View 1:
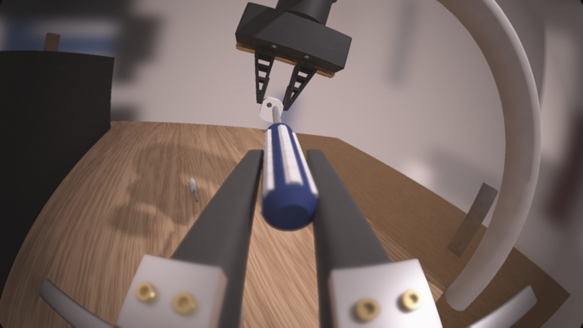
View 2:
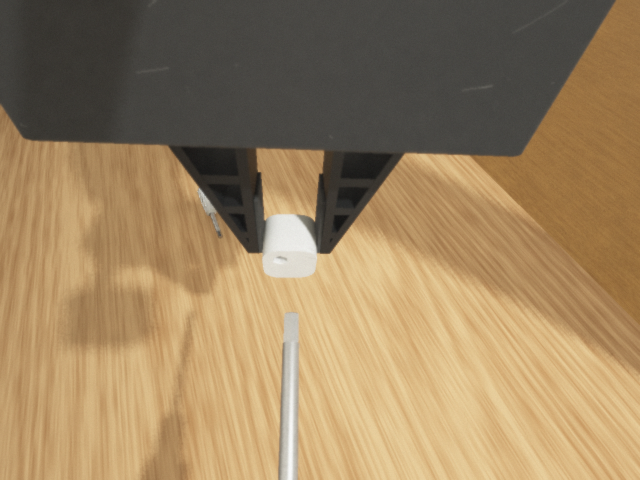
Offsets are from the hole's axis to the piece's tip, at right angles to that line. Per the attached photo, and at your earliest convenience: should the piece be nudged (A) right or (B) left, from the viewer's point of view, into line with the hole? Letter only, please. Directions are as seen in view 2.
B
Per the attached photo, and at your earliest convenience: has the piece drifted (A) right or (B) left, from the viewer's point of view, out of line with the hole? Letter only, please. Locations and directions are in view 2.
A
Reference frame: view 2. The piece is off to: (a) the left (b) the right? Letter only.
b
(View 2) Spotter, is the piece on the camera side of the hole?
Yes
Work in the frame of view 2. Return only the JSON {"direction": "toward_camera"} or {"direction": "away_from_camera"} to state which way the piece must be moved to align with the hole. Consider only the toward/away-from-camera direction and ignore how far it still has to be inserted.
{"direction": "away_from_camera"}
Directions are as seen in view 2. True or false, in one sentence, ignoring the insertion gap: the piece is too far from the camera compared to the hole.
False, it is not too far from the camera.
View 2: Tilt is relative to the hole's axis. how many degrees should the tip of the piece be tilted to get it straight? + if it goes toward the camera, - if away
-3°
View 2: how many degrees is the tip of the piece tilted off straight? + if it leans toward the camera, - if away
+3°
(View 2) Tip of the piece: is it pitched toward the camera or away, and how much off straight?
Toward, 3°
